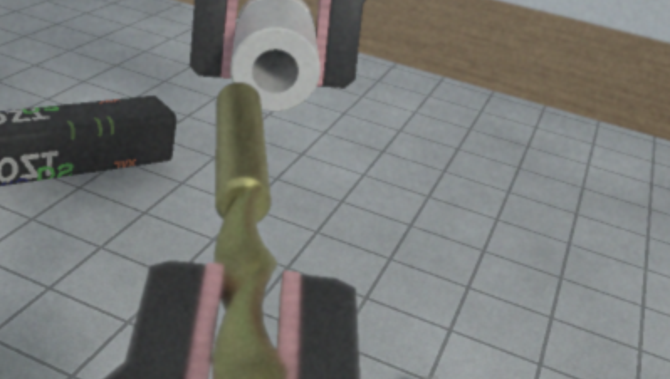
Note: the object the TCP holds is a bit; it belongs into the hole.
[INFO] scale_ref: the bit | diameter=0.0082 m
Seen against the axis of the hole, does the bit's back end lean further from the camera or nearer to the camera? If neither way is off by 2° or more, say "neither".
neither
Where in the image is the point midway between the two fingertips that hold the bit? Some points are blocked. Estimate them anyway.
(252, 278)
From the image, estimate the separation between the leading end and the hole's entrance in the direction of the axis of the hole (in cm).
1.18
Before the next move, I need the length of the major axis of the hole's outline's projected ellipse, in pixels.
47
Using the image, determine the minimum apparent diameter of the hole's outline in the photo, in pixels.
44
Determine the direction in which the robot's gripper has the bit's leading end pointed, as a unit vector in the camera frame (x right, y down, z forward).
[-0.01, -0.48, 0.88]
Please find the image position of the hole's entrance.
(275, 71)
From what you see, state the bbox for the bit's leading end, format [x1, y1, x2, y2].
[220, 84, 256, 117]
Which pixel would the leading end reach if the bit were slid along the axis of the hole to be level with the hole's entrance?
(240, 77)
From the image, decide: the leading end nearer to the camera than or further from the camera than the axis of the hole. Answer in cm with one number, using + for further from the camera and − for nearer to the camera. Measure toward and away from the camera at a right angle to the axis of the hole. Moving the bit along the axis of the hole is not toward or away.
0.16
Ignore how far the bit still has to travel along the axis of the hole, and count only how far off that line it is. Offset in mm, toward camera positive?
-1.6 mm
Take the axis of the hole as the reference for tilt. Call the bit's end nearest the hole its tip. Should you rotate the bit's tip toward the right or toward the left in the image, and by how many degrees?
Toward the right, 3°
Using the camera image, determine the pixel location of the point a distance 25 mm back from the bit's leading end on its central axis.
(241, 165)
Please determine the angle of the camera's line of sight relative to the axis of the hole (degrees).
21
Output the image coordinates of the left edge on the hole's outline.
(251, 70)
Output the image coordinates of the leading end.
(238, 101)
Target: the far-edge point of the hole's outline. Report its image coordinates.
(274, 93)
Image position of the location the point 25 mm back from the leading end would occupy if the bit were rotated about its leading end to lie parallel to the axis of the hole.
(232, 163)
